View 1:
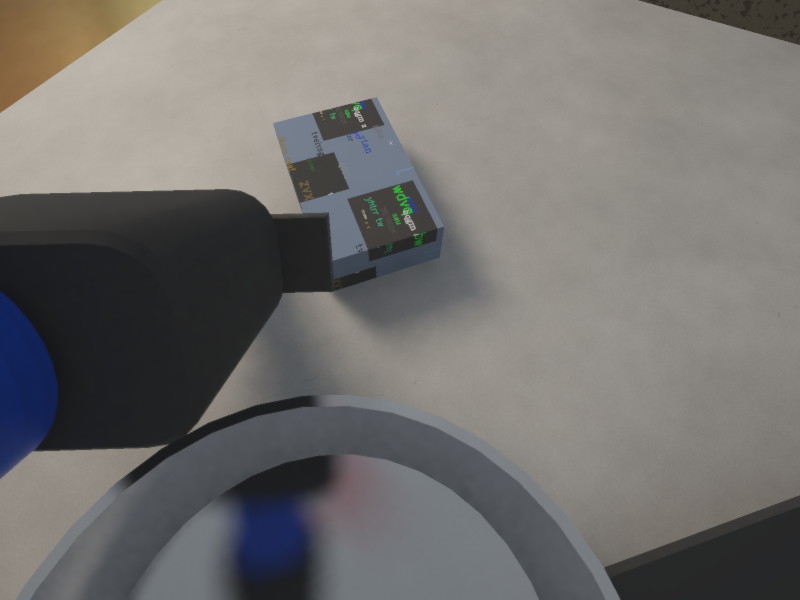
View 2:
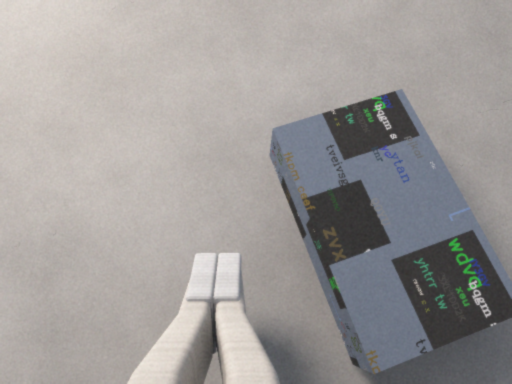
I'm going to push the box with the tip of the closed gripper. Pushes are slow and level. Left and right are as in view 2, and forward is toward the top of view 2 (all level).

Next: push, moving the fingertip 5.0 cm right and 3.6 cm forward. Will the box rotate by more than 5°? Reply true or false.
true
